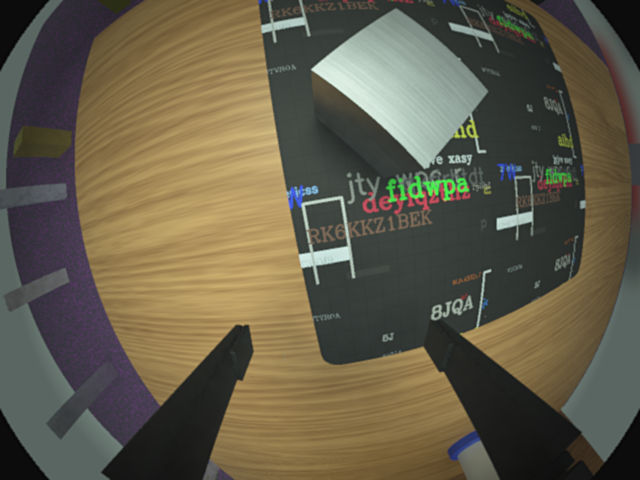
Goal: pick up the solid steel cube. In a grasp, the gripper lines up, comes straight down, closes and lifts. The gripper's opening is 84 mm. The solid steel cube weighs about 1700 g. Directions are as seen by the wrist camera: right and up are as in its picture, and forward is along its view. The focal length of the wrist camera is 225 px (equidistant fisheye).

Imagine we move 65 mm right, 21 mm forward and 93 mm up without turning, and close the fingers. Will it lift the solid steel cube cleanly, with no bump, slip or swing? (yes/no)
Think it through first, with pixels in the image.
Open fingertips: (380, 155) and (493, 170)
Their height above the table: 22 mm
Way in: a finger hits the solid steel cube at (400, 144).
Answer: no

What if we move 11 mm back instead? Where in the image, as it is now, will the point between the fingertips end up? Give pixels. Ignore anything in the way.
(344, 352)

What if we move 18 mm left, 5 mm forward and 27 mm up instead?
(302, 283)

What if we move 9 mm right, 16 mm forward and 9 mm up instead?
(356, 312)

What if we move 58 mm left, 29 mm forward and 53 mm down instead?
(248, 386)

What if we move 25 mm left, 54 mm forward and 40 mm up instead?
(297, 249)

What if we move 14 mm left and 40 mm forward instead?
(313, 313)
